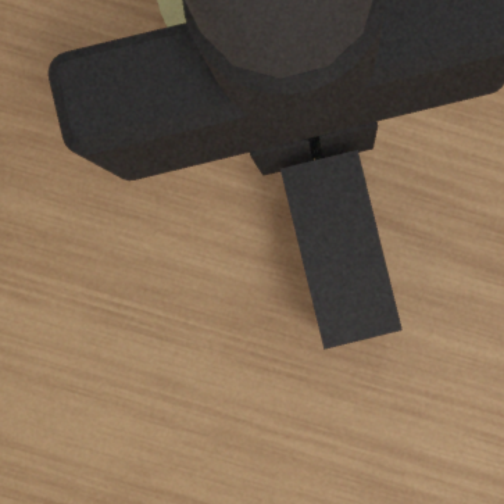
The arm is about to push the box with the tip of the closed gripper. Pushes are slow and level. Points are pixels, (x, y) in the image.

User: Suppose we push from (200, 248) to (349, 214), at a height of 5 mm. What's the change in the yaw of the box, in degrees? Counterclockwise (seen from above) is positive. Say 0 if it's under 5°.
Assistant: -59

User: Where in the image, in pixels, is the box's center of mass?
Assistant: (341, 255)

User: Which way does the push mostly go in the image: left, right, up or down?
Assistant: right
